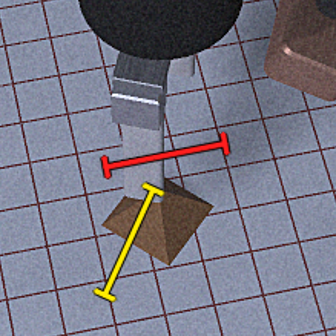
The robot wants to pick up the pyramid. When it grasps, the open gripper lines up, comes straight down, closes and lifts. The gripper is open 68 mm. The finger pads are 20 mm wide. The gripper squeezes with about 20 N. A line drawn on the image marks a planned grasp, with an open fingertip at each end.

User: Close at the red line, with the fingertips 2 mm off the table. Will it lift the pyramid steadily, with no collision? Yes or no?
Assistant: No
